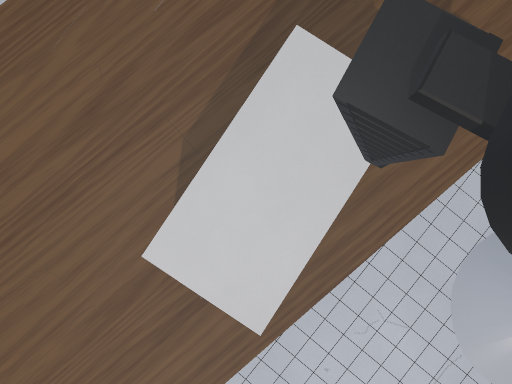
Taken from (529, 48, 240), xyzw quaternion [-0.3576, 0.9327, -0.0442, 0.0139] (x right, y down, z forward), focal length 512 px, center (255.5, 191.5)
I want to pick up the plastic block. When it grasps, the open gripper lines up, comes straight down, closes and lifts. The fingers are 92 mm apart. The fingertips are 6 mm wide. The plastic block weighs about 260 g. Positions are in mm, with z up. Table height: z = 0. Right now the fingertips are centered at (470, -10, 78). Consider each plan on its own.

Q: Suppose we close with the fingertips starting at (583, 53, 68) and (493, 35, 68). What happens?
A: The fingers miss it, and close on air.

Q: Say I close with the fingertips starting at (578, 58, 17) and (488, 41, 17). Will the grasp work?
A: Yes

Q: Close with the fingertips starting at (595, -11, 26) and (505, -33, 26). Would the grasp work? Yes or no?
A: Yes
